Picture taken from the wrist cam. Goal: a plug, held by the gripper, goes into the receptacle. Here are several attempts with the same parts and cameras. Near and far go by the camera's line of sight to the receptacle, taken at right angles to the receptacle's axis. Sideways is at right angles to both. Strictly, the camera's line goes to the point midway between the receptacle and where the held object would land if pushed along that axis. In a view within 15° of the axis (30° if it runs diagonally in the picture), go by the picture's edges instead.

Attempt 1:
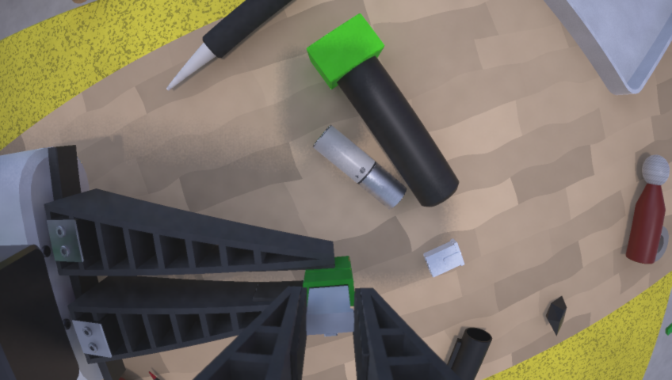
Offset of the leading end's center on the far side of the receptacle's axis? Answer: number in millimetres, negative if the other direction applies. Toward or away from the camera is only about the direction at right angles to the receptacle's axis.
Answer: 0.2

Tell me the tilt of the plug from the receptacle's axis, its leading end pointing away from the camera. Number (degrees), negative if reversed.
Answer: 0.0

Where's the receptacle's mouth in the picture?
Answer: [329, 294]

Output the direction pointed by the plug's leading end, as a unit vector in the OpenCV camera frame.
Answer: [-0.03, -0.15, 0.99]

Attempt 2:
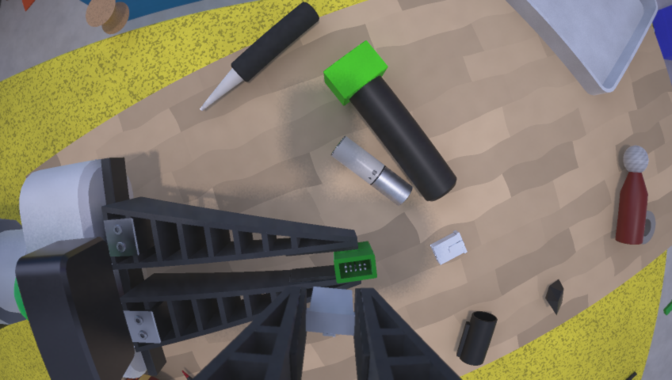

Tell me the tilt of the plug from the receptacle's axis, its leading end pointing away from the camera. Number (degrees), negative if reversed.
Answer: -1.9

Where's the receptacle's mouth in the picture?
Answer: [355, 269]

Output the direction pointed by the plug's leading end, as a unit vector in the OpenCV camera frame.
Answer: [0.01, -0.12, 0.99]

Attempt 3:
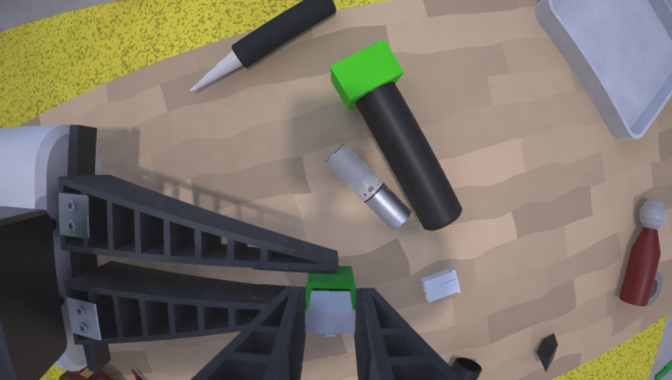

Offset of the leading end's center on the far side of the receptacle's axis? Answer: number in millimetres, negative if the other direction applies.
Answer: 0.0

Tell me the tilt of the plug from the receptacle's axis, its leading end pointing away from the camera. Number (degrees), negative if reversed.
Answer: 0.0

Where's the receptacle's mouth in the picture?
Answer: [330, 297]

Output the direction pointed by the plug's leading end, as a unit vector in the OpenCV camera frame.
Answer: [-0.02, -0.05, 1.00]

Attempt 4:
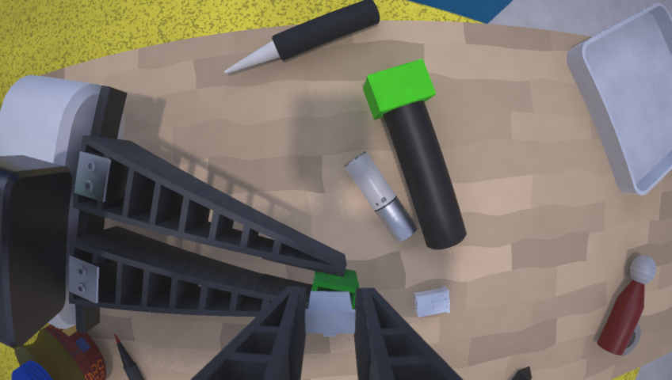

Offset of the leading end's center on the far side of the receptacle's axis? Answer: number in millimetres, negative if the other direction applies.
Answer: -1.8

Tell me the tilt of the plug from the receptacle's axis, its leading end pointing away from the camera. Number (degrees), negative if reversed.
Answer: 0.8

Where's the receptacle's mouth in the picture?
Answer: [334, 298]

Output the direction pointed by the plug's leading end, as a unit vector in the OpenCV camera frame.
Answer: [-0.03, -0.04, 1.00]

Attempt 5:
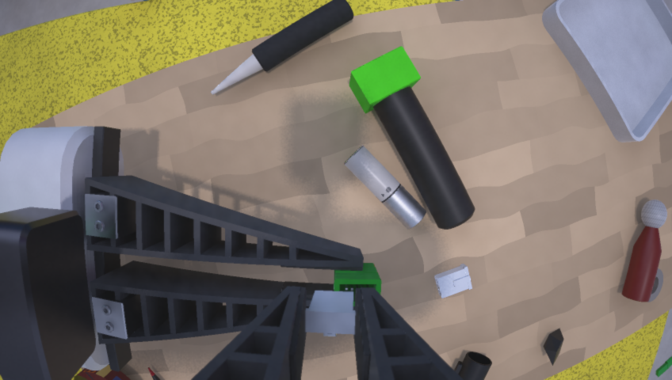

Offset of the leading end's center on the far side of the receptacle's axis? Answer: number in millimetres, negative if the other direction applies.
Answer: -1.6

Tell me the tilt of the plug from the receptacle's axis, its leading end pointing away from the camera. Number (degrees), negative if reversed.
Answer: 0.4

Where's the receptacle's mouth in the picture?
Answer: [357, 292]

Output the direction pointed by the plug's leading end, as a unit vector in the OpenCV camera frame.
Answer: [0.05, -0.05, 1.00]

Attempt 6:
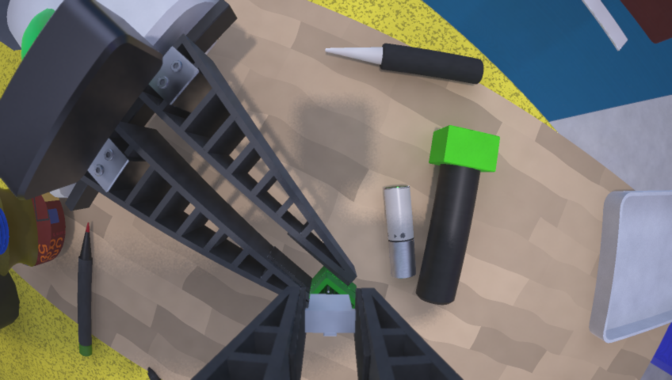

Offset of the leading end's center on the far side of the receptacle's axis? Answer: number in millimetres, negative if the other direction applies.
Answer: -3.6

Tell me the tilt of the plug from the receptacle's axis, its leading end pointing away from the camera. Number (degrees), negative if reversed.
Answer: 4.1

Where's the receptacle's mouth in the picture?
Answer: [334, 301]

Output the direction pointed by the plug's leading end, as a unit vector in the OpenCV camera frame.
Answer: [-0.04, 0.03, 1.00]

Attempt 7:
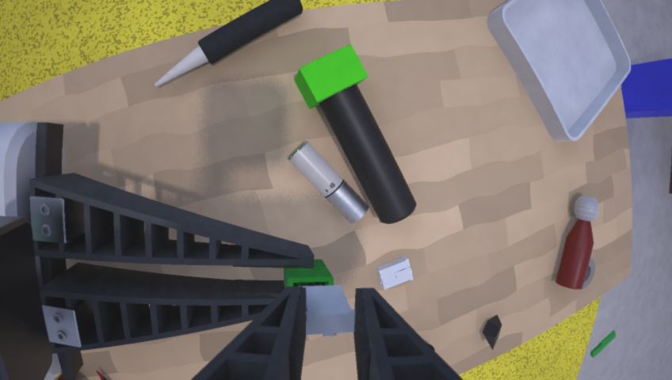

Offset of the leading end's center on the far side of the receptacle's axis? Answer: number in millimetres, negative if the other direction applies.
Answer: -2.8

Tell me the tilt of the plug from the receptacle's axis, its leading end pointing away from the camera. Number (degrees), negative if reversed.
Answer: -5.1

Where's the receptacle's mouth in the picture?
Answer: [310, 290]

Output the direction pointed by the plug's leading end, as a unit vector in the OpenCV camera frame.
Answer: [-0.19, -0.19, 0.96]

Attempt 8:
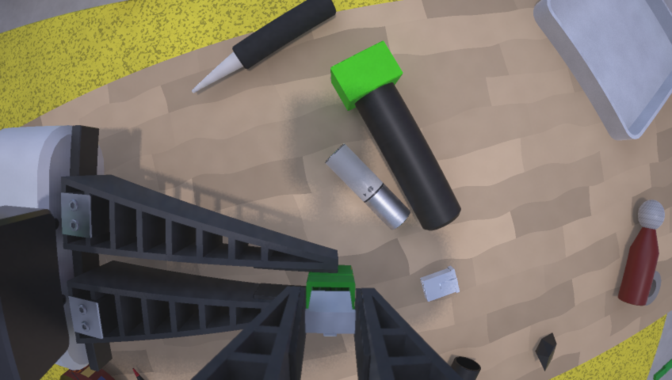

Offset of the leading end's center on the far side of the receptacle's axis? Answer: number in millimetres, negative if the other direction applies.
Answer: 0.0

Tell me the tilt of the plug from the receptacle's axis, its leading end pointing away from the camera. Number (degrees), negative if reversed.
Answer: 0.0

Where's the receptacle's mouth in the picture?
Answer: [330, 296]

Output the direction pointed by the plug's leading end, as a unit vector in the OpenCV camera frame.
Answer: [-0.02, -0.05, 1.00]
